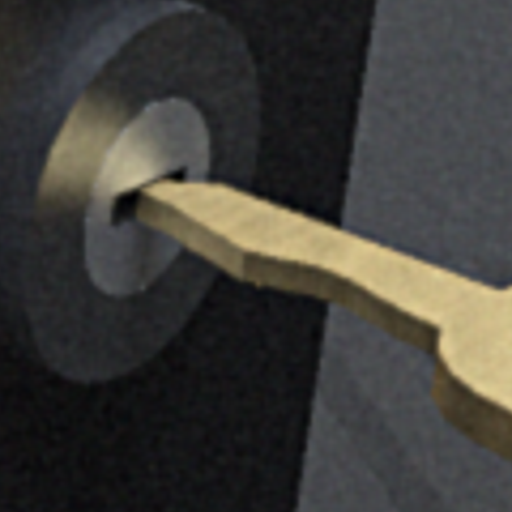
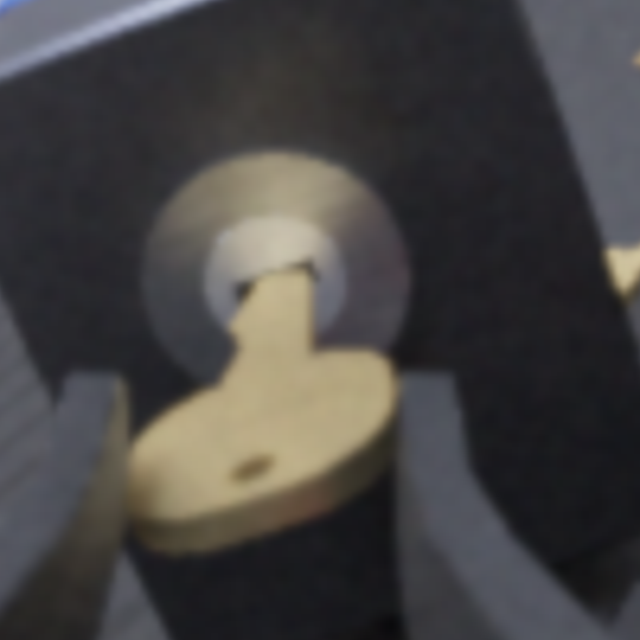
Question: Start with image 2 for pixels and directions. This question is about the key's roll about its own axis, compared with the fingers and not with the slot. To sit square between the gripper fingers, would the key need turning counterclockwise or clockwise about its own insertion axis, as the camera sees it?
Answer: Clockwise
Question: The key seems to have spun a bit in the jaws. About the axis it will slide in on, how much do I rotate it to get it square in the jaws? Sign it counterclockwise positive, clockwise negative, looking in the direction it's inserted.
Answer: -21°
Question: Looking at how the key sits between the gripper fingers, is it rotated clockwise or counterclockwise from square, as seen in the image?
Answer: Counterclockwise
